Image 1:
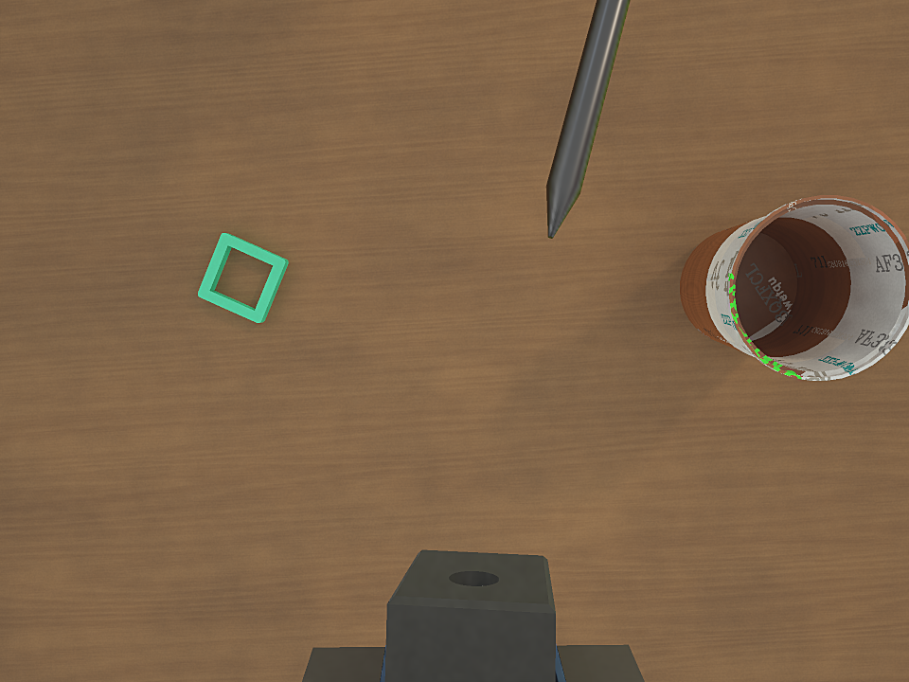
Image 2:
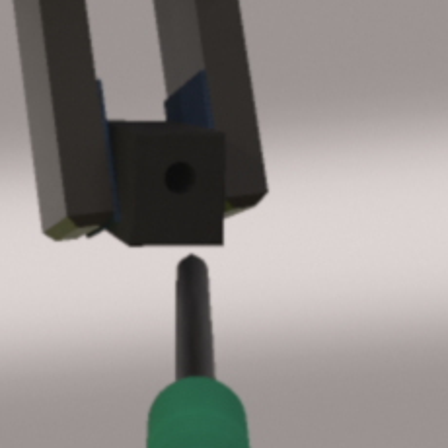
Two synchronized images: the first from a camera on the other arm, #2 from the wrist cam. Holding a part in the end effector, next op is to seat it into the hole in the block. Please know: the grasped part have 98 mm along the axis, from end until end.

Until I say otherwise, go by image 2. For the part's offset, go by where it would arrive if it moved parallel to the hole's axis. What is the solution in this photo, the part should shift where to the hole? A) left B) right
B
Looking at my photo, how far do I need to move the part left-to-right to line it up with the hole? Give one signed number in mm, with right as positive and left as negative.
+6 mm
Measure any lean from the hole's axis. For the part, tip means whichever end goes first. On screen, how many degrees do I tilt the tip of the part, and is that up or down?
9.7°, down
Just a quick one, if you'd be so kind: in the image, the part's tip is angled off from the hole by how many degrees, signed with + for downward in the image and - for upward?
-9.7°
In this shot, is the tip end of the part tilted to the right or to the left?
It's tilted to the right.
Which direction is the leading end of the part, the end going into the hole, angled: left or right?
right
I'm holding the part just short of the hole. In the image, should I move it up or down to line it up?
up
